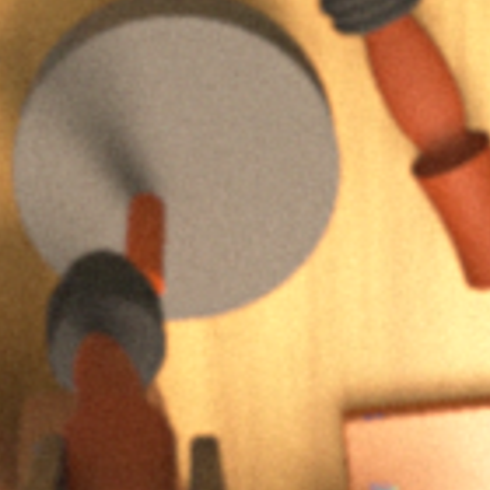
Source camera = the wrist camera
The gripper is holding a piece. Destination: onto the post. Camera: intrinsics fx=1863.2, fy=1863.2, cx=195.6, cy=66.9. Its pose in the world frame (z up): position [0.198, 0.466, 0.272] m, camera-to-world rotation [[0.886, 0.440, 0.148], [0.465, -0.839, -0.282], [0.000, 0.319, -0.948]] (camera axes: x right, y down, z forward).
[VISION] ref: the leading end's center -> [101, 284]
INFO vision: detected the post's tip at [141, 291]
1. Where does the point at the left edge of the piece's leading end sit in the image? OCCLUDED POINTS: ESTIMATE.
[62, 282]

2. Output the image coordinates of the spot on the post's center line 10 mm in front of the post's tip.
[139, 326]

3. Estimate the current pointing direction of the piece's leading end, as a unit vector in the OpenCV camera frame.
[-0.09, -0.30, 0.95]

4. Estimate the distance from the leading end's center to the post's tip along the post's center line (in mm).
0.6 mm

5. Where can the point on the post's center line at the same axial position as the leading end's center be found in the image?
[141, 293]

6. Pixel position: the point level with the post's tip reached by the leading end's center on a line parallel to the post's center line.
[102, 282]

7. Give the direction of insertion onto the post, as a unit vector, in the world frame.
[0.00, 0.00, -1.00]

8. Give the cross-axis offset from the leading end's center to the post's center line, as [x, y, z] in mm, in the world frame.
[5.1, 1.3, 0.0]

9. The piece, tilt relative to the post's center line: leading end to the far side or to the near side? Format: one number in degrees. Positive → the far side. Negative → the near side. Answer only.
1

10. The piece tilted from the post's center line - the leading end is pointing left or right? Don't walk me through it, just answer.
left

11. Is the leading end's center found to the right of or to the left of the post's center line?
left
